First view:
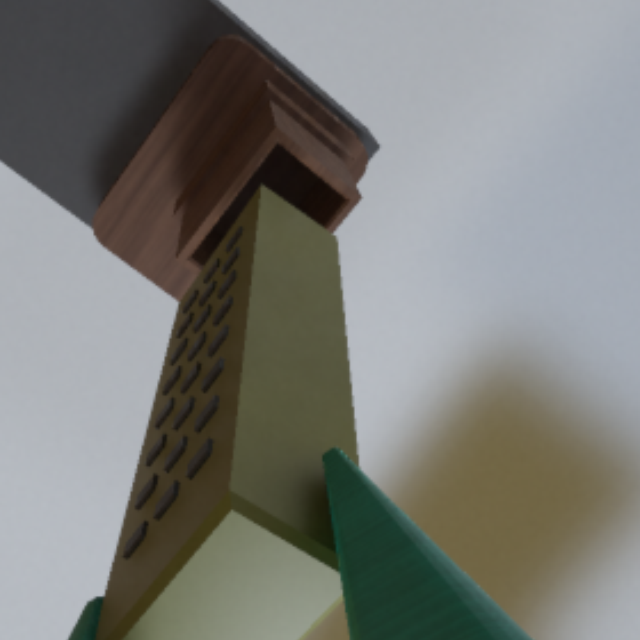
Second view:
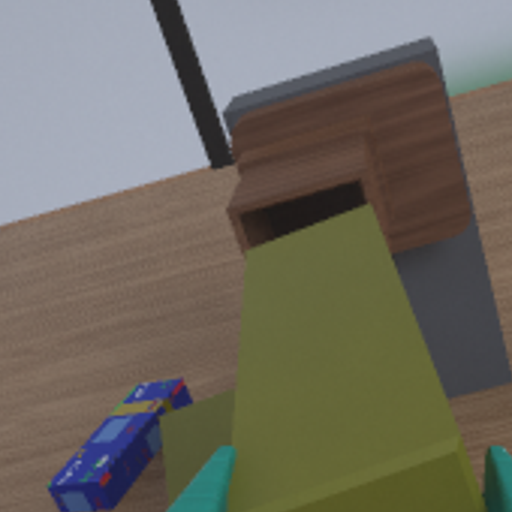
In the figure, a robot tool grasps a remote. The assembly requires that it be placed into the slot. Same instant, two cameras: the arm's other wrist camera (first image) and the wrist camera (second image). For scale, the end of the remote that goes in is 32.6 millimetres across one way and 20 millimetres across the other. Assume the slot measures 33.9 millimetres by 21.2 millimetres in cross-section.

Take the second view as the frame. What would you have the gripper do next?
Tilt the remote's rear end 5 degrees to the left and 2 degrees away from the viewer, pivoting on its tip. Roll it 4 degrees clockwise, as seen from its rear end. Move the remote 4.2 mm to the left and 1.1 mm away from the viewer. Then slide it straight in.

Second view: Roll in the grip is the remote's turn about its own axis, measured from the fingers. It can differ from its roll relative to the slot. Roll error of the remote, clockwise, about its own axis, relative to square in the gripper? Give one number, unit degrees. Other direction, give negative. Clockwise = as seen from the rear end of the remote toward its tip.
-20
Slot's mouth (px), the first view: (267, 229)
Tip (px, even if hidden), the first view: (256, 268)
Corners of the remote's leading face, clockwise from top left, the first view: (263, 190), (328, 236), (250, 340), (187, 299)
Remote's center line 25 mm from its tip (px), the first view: (251, 314)
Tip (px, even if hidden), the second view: (322, 262)
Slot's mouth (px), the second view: (309, 235)
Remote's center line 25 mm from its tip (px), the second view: (328, 296)
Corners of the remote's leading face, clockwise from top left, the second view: (253, 251), (366, 208), (389, 271), (279, 313)
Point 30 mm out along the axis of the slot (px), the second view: (303, 274)
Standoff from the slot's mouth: 22.5 mm
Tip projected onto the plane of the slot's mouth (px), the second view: (325, 234)
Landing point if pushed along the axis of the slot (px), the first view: (254, 241)
